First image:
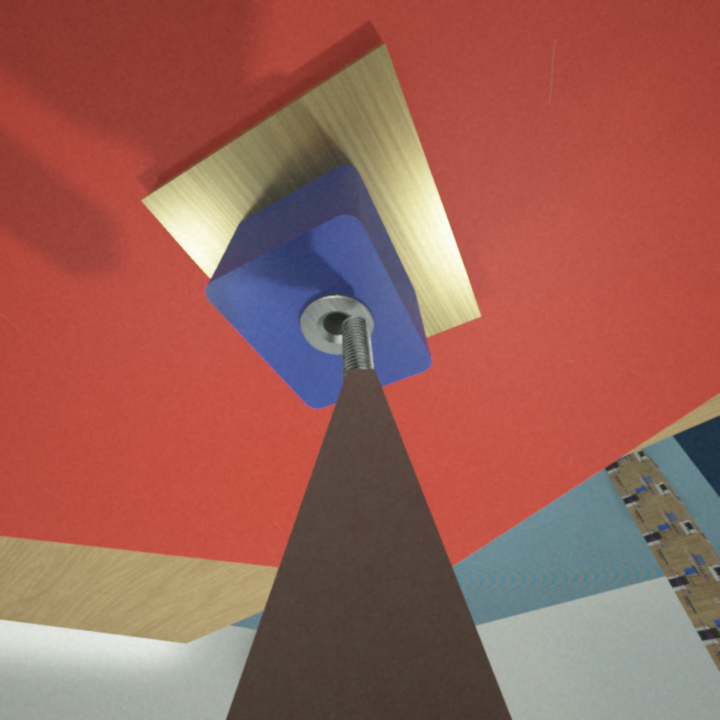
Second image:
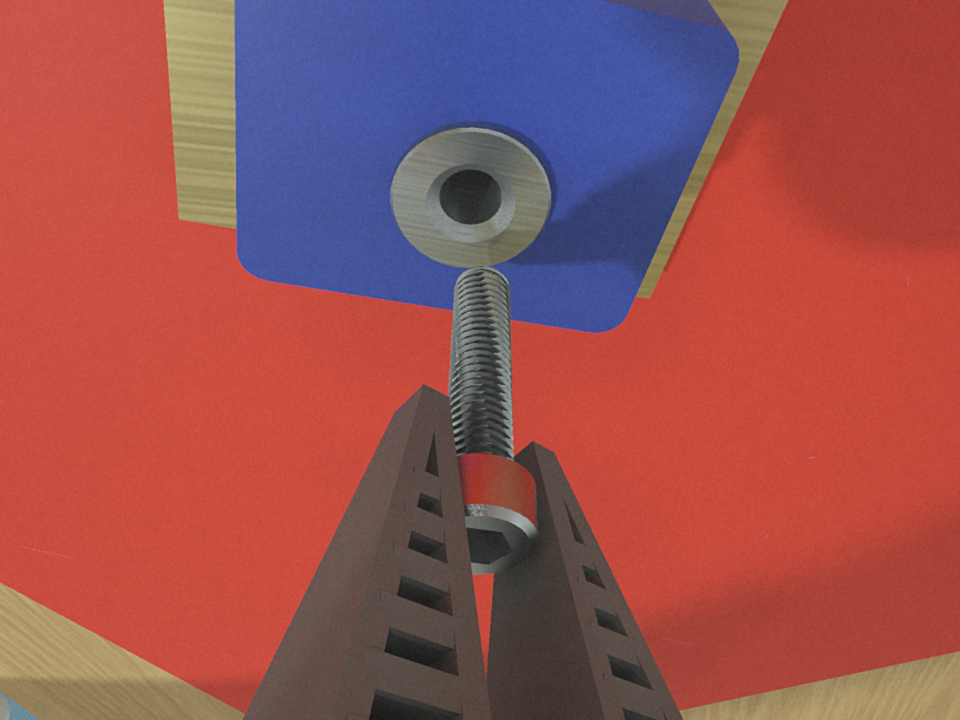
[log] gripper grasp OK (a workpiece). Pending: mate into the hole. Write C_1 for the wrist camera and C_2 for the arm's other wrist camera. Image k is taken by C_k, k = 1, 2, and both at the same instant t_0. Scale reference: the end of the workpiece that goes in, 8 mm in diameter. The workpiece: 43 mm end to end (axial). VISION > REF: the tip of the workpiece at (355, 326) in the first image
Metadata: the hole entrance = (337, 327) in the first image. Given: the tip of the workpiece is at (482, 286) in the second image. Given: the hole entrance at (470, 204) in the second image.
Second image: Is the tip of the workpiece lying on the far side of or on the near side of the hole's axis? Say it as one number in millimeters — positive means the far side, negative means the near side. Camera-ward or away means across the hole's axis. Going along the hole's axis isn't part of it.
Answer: 8.6

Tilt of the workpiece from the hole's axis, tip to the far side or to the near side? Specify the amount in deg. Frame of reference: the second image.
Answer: 1 degree to the near side

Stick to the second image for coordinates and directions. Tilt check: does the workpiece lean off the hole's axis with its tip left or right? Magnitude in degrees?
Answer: 1 degree right

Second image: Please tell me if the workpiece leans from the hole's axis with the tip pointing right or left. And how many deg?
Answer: 1 degree right
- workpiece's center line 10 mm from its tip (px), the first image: (356, 349)
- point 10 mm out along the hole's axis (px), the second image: (470, 244)
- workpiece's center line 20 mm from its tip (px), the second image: (480, 387)
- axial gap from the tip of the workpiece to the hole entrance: 8.0 mm
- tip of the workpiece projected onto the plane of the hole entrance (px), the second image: (481, 254)
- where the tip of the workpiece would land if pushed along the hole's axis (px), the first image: (355, 310)
